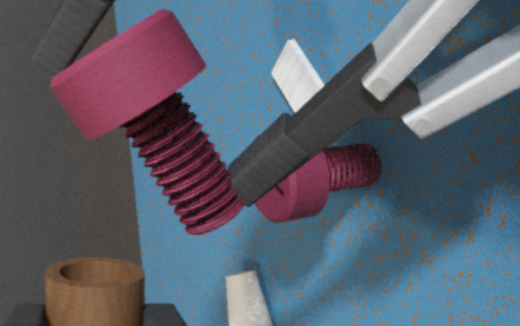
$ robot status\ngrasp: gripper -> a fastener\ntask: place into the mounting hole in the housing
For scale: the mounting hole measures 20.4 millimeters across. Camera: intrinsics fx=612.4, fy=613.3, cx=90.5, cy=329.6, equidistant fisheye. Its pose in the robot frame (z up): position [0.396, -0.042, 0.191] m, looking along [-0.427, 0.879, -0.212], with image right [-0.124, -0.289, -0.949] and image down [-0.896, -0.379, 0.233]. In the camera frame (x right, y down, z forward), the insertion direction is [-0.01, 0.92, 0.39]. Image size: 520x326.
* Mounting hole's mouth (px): [95, 271]
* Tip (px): [216, 216]
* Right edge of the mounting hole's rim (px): [131, 272]
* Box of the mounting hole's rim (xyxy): [59, 260, 131, 282]
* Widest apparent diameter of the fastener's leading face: 63 px
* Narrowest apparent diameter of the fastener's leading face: 21 px
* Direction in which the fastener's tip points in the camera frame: [0.55, 0.75, 0.36]
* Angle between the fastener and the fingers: 70°
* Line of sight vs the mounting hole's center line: 72°
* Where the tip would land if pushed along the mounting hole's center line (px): [212, 270]
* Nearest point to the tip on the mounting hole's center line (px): [95, 215]
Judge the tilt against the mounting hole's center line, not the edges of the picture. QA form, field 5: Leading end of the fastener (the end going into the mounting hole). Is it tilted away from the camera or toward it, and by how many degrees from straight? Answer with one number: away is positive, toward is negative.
7°
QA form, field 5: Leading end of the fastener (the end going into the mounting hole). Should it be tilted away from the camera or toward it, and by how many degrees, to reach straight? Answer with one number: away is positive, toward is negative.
-7°
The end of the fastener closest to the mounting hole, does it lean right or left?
It leans right.
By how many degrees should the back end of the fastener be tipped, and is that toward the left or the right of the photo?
33°, toward the right.
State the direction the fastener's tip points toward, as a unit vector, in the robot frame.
[-0.90, -0.12, -0.43]
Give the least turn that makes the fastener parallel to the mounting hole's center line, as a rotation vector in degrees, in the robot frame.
[-1, 33, -7]
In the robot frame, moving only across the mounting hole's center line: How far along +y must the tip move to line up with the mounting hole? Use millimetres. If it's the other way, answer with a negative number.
8
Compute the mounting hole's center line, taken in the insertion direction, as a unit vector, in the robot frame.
[-0.99, 0.00, 0.14]
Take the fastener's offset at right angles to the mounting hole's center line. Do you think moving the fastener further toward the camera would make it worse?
No
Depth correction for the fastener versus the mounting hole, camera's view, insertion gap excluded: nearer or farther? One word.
nearer
